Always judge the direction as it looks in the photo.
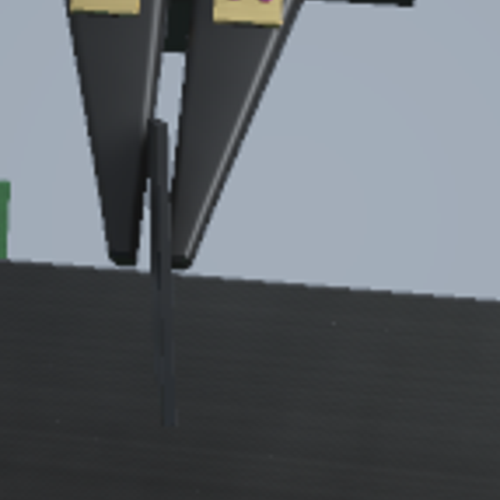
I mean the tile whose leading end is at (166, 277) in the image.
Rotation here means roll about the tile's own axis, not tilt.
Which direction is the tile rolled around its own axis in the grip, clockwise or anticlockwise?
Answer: anticlockwise
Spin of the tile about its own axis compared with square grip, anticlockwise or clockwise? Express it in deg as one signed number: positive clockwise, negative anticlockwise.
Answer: -5
